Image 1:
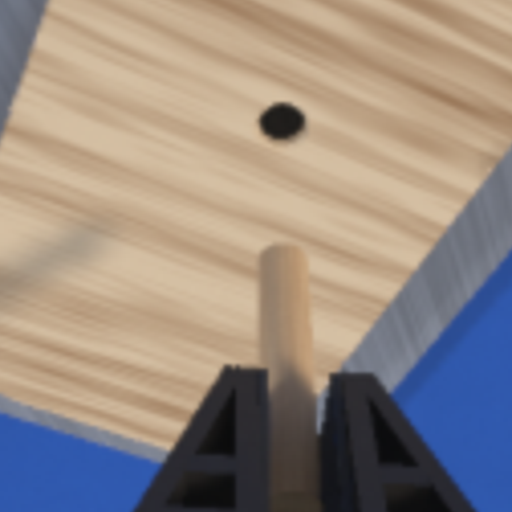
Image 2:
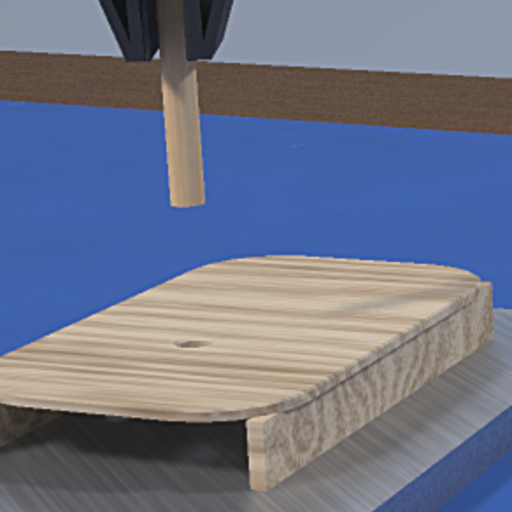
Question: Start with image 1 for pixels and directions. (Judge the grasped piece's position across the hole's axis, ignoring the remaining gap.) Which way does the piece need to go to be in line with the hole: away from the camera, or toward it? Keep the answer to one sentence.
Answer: It needs to go toward the camera.
